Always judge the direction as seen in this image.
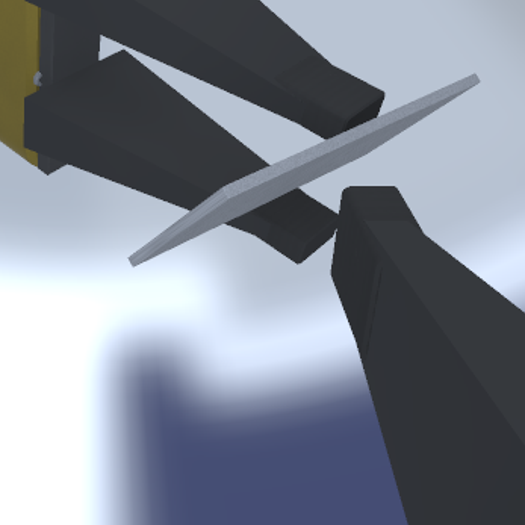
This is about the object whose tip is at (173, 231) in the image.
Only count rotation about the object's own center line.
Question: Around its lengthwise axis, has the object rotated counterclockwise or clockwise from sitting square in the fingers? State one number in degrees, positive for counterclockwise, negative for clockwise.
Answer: -29.7
